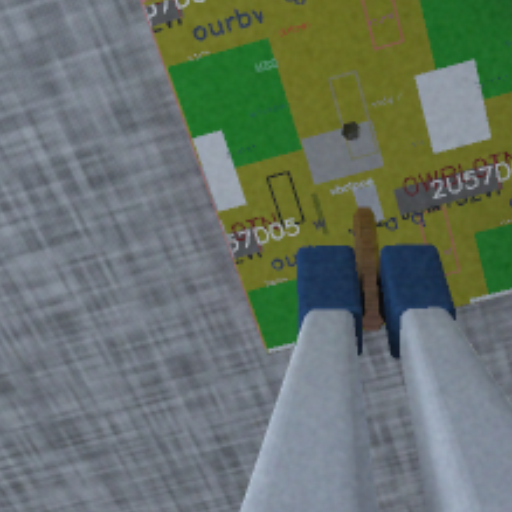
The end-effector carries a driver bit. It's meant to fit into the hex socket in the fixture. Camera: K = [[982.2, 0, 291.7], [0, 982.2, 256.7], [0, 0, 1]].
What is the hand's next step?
Turn the driver bit 16° counterclockwise, as seen from its rear end. Then push it straight in.
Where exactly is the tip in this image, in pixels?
(363, 215)
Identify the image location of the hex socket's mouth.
(351, 131)
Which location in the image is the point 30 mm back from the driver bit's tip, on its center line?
(370, 306)
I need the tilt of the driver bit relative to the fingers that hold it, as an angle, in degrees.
2°
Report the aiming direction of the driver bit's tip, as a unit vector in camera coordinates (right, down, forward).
[0.03, -0.47, 0.88]
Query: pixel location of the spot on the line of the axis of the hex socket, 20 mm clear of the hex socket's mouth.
(355, 165)
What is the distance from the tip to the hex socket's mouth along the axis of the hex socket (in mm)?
43.4 mm
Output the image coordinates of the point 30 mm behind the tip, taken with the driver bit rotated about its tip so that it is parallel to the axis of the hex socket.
(375, 300)
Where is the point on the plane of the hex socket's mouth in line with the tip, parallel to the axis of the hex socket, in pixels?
(352, 131)
